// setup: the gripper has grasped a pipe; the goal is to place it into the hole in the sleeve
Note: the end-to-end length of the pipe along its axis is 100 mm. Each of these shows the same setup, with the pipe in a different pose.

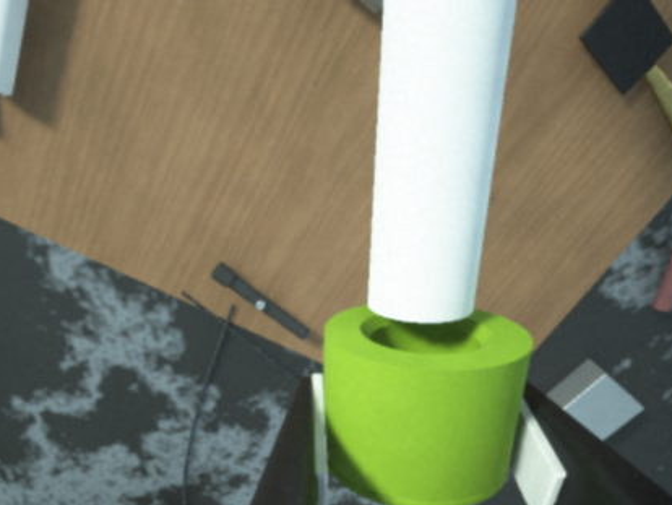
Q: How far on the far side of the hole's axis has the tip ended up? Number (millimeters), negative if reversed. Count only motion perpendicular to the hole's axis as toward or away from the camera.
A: 6
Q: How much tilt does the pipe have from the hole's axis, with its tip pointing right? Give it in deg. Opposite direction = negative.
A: 0
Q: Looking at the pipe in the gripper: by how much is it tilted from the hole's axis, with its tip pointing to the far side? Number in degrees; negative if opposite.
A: 0
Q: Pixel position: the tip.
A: (419, 306)
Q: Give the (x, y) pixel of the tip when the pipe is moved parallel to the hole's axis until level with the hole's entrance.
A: (418, 318)
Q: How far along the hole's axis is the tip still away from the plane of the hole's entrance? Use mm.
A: 2 mm

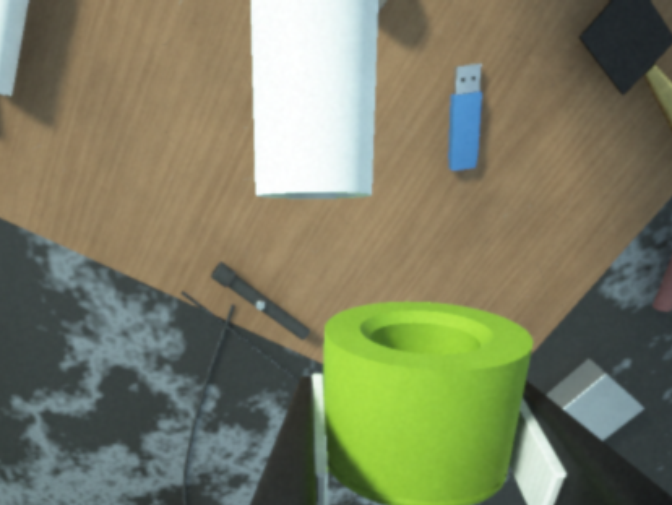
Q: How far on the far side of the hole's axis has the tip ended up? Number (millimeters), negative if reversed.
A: 1
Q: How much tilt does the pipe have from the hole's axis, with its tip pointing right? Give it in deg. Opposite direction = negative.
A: 1
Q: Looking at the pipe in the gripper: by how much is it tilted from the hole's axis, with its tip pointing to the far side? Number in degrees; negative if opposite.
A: -9
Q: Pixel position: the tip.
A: (313, 195)
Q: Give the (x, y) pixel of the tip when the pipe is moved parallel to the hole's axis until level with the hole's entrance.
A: (313, 323)
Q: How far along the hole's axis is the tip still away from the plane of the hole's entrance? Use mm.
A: 20 mm

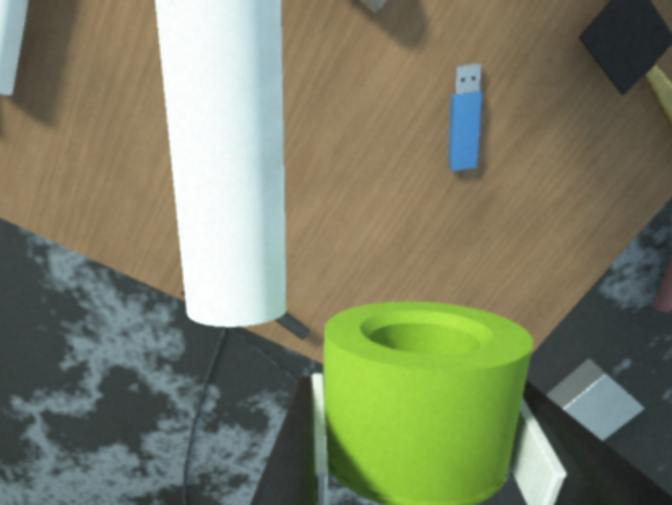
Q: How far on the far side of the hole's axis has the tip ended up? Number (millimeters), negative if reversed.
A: 8
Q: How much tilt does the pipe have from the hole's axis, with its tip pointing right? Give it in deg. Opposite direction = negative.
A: 0
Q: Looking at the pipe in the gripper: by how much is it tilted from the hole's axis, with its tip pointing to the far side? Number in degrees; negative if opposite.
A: 0
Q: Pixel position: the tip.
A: (237, 310)
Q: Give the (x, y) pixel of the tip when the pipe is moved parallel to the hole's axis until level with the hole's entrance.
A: (237, 312)
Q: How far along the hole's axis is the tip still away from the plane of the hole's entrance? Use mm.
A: 0 mm

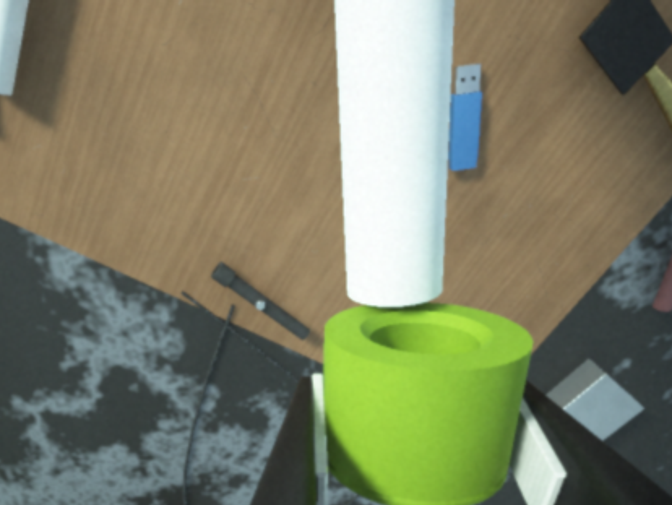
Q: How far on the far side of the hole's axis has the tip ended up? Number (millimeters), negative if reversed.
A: 15
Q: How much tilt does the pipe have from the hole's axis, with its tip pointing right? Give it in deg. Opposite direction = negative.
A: 4
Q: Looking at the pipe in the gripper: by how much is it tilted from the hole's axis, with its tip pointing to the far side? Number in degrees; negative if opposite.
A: 3
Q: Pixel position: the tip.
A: (394, 290)
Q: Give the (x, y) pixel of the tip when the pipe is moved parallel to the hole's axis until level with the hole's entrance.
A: (393, 302)
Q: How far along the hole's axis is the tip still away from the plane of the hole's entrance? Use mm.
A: 2 mm

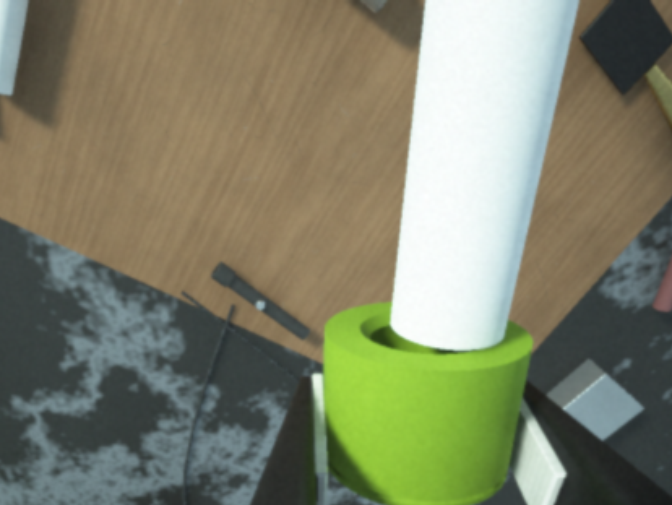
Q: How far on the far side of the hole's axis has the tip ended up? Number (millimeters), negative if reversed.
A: -1
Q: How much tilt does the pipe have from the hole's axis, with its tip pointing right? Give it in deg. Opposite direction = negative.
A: -2
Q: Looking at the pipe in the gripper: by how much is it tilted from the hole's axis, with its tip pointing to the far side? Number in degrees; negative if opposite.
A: 3
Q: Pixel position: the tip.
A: (446, 326)
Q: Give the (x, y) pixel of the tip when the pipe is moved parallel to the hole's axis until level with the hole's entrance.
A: (445, 334)
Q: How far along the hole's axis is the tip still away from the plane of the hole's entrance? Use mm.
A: 1 mm

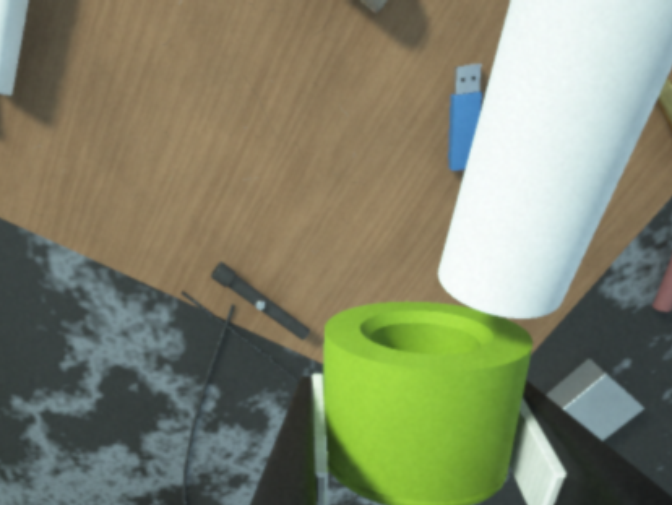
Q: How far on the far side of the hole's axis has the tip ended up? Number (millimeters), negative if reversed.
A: -4
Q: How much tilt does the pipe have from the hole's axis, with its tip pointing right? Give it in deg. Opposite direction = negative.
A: -9
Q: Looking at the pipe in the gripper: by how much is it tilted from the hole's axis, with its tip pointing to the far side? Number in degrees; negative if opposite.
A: 16
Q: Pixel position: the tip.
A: (499, 282)
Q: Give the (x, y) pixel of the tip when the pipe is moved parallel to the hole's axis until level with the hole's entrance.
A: (489, 344)
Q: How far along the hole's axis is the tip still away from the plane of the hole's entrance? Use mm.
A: 9 mm

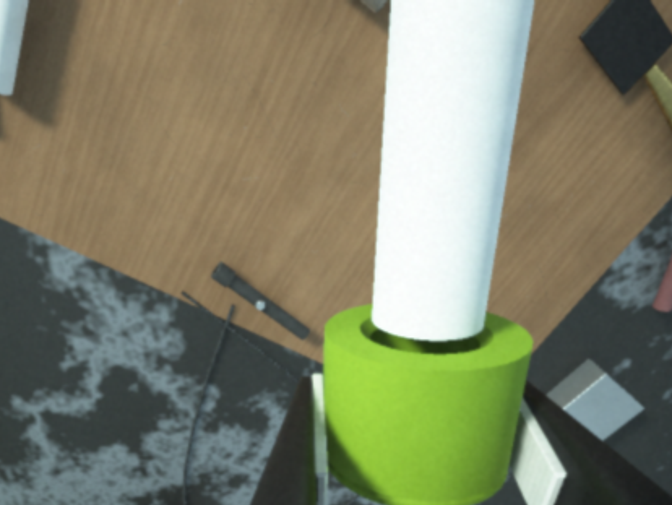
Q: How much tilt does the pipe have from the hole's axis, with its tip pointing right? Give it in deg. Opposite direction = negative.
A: 0
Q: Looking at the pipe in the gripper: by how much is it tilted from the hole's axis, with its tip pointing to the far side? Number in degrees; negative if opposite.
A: 0
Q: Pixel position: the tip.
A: (426, 321)
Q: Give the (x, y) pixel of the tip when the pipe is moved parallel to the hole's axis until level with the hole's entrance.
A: (425, 330)
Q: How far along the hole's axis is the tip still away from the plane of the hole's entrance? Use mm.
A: 2 mm

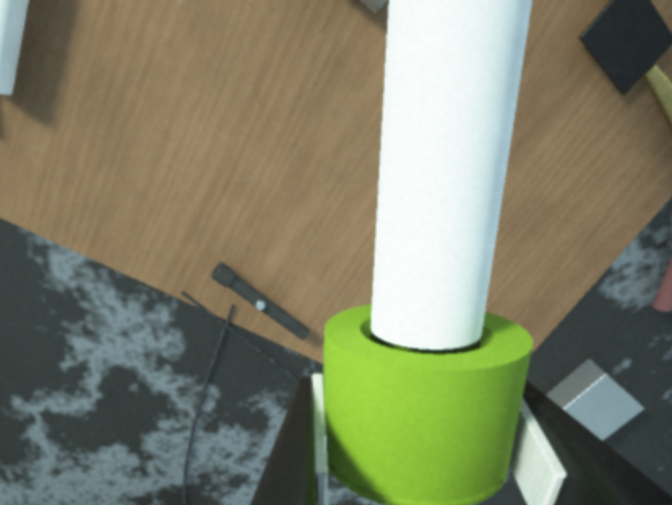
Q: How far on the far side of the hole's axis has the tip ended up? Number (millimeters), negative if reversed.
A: 0
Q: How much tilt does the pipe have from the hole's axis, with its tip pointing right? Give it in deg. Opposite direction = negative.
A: 0
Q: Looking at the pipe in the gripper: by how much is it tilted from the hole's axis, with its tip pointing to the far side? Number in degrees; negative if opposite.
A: 0
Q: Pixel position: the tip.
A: (425, 329)
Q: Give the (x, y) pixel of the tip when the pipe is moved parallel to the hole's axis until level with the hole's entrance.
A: (425, 330)
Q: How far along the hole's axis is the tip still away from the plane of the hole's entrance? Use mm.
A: 0 mm
